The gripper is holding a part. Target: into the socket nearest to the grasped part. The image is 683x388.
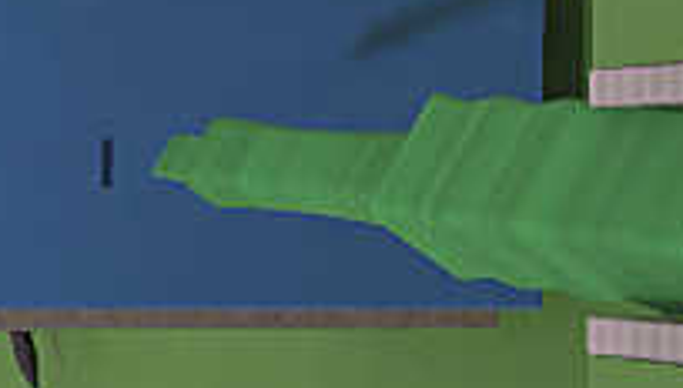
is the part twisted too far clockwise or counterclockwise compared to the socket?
clockwise
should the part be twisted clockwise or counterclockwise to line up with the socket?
counterclockwise
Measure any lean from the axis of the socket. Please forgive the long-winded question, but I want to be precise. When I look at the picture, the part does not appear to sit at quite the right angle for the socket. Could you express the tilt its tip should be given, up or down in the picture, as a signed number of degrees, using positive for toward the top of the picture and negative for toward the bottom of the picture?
-3°
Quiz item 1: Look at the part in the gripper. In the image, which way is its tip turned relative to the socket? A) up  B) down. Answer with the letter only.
A
